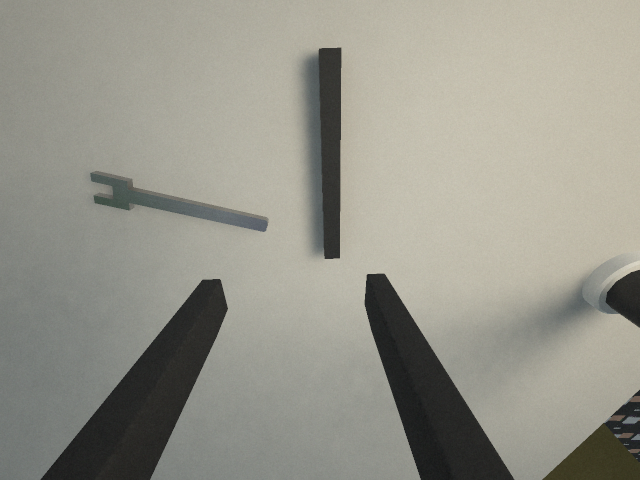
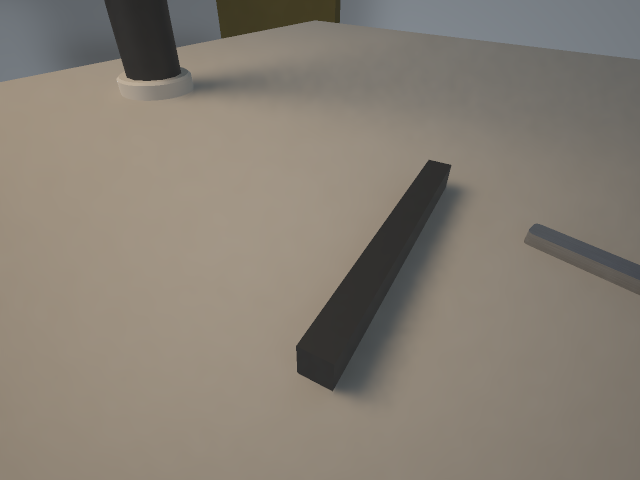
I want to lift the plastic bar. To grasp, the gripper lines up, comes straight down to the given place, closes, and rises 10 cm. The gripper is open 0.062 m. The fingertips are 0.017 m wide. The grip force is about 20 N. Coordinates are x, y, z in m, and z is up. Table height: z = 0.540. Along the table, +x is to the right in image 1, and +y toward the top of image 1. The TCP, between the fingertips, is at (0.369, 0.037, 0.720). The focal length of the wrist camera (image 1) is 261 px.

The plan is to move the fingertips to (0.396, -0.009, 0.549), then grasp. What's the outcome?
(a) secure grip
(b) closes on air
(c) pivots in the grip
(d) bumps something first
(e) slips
a

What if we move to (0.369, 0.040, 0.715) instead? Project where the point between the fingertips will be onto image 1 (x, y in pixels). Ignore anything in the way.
(295, 280)

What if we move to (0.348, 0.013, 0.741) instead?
(242, 371)

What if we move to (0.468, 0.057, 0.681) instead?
(479, 213)

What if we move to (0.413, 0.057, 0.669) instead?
(374, 205)

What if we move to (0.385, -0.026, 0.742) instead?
(330, 422)

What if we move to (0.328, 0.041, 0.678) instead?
(226, 239)

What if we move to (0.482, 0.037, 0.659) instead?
(472, 228)

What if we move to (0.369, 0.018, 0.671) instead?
(300, 265)
